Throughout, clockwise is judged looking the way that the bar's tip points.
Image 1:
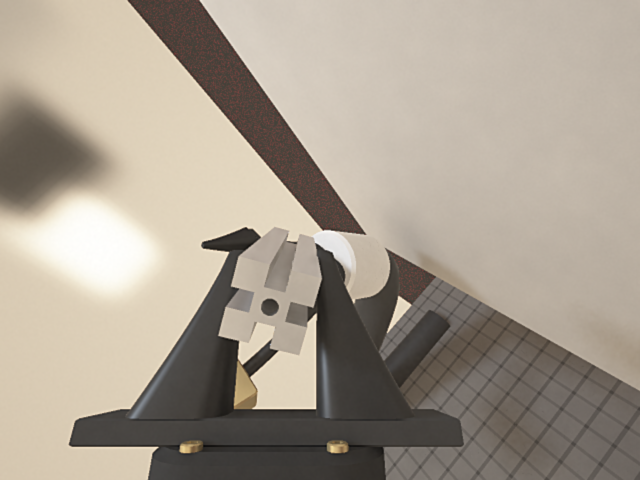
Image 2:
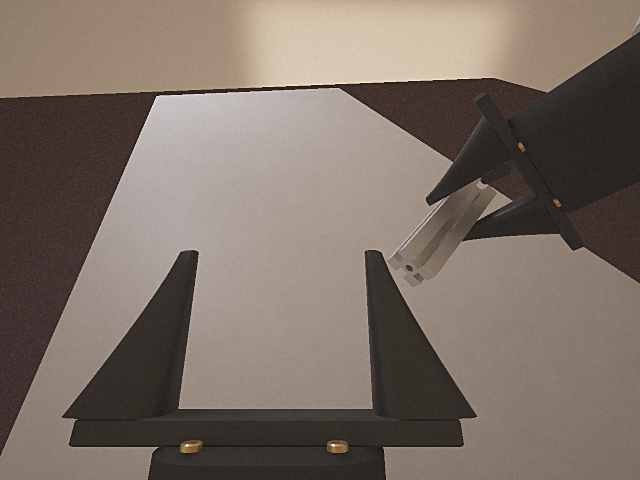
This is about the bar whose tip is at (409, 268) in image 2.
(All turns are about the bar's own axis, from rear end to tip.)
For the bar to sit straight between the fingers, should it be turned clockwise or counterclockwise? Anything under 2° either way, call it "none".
Counterclockwise
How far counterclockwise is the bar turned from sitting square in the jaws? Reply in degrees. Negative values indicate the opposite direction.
-16
